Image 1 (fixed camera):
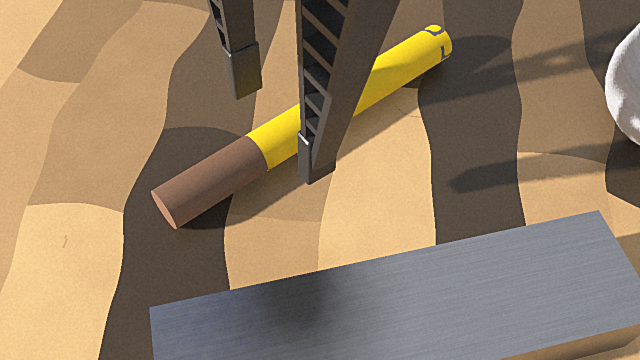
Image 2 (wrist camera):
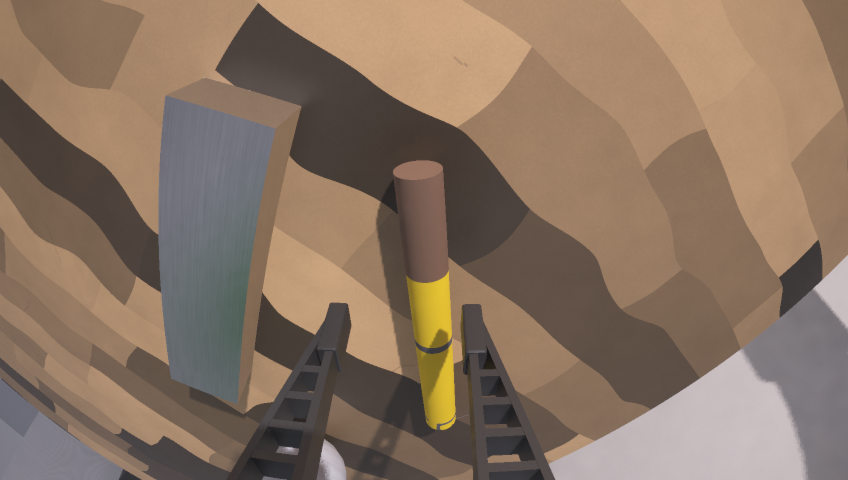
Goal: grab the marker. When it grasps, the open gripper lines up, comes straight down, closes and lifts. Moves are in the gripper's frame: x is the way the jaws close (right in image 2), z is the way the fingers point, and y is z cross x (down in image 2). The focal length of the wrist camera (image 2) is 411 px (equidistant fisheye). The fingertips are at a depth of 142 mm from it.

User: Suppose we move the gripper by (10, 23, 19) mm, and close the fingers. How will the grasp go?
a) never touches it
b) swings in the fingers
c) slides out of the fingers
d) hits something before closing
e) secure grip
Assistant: e
